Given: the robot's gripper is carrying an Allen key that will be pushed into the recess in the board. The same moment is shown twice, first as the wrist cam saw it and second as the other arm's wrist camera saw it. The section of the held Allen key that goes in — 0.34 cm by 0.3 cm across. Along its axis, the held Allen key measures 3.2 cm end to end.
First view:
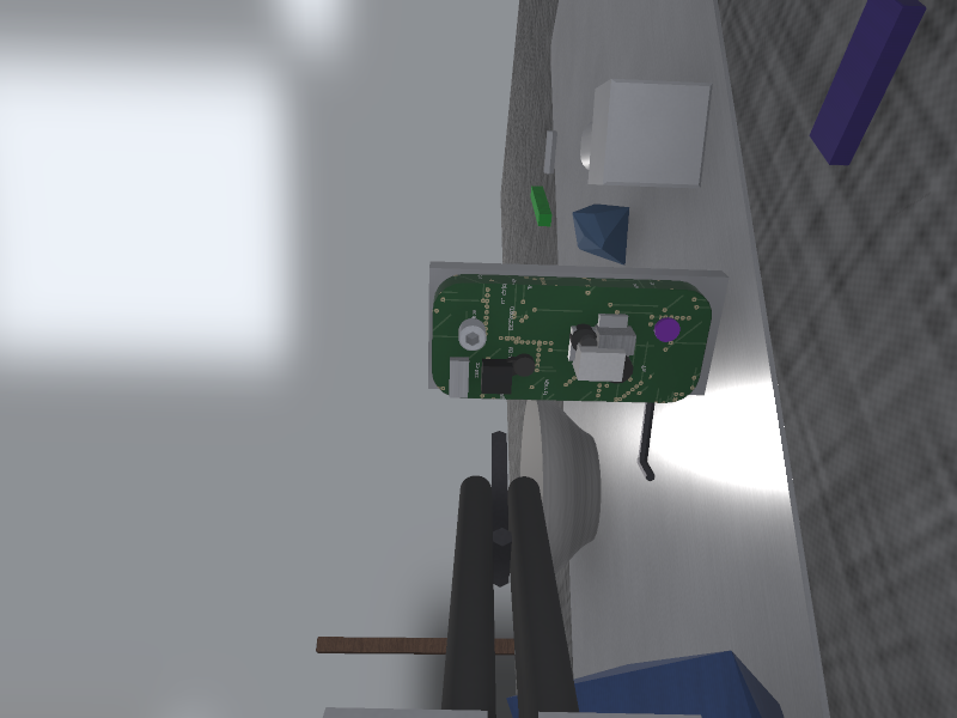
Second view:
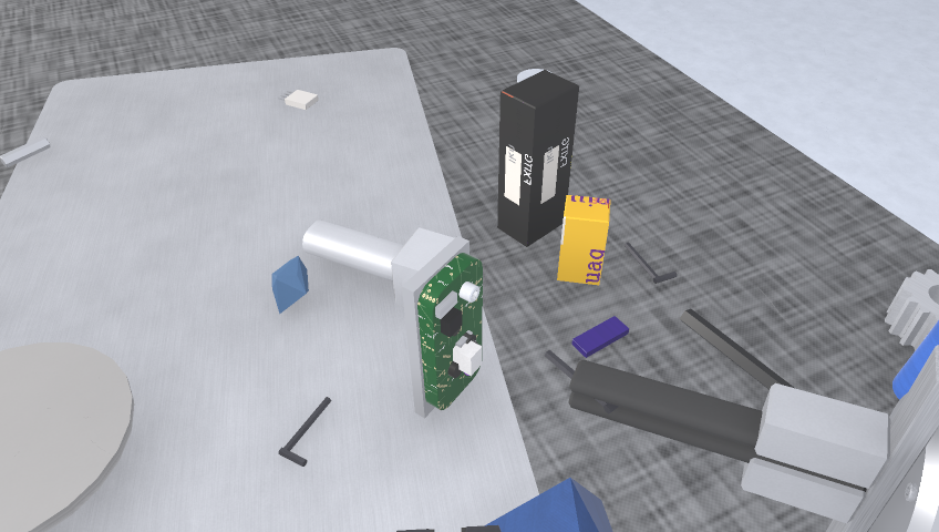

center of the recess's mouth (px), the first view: (472, 339)
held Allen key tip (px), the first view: (499, 435)
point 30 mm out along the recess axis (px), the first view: (475, 398)
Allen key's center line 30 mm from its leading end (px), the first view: (500, 569)
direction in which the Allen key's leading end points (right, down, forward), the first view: [0.02, -0.67, 0.74]
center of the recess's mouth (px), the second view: (475, 294)
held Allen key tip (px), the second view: (547, 353)
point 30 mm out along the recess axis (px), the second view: (543, 328)
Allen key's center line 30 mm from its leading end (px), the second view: (609, 405)
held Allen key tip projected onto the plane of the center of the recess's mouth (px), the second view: (467, 312)
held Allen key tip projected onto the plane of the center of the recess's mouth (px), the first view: (491, 359)

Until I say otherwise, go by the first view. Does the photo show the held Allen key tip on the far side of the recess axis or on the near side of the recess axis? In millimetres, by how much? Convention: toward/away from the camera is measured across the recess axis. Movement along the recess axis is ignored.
far side, 5.9 mm

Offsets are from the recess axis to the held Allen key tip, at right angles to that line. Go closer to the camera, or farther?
Closer.

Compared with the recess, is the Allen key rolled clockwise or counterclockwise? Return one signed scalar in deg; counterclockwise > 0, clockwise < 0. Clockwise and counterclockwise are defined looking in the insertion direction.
2

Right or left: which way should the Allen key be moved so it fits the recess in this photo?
left

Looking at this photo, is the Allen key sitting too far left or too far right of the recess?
It's sitting too far right.

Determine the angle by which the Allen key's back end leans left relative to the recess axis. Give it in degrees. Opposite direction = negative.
3

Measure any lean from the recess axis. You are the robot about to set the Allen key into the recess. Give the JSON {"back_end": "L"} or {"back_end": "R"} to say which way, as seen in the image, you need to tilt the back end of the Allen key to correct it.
{"back_end": "R"}

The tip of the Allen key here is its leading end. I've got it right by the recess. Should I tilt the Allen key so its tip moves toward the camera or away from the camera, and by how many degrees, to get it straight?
Tip away from the camera, 16°

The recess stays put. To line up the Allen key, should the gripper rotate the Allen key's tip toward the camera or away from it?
Rotate the tip 16° away from the camera.

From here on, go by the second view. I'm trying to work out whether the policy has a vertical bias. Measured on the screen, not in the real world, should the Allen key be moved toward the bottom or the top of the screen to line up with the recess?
Top

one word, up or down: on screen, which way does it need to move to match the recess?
up
